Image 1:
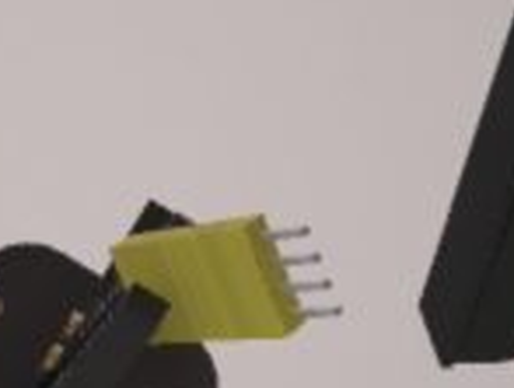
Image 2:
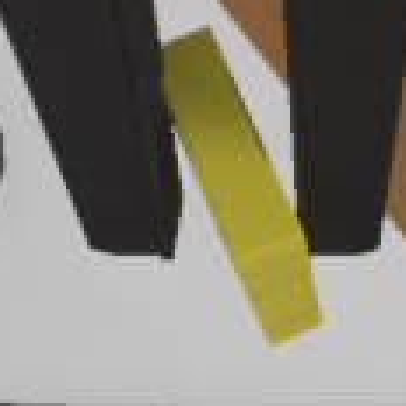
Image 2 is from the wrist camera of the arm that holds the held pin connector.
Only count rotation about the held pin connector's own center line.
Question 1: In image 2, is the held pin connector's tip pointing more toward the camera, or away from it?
away
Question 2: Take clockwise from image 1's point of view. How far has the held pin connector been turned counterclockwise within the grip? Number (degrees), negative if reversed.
-24
